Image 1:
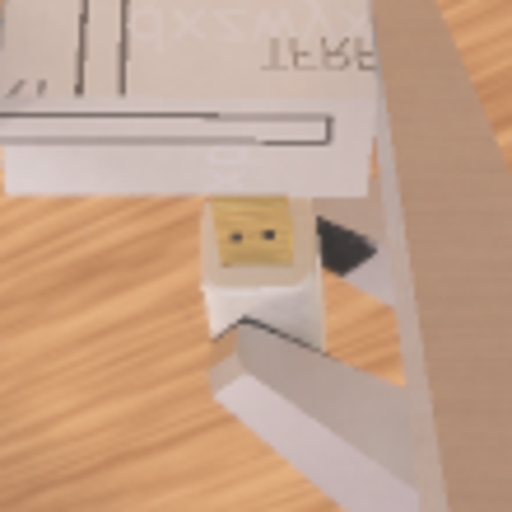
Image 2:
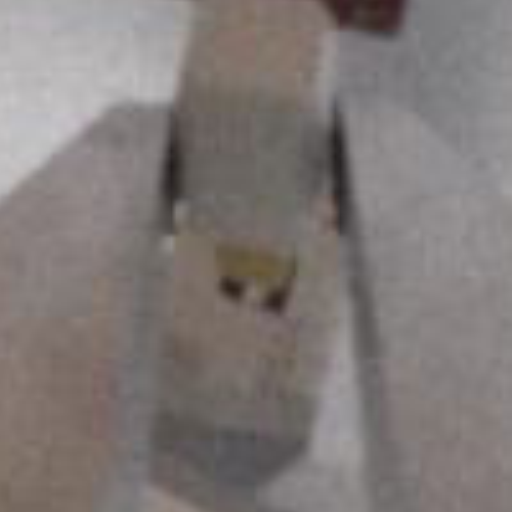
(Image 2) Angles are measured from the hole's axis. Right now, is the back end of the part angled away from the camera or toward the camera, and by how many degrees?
Toward the camera, 6 degrees
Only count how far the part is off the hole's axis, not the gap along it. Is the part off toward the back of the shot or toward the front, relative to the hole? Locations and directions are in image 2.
Toward the front
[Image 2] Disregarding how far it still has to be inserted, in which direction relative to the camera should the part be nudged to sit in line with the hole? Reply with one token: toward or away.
away
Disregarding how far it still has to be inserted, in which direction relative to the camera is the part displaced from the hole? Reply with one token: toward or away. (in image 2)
toward
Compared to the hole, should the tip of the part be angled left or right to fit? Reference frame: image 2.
Left.
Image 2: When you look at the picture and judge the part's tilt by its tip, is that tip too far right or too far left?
The tip is too far right.
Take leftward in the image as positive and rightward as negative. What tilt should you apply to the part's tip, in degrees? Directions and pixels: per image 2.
2°
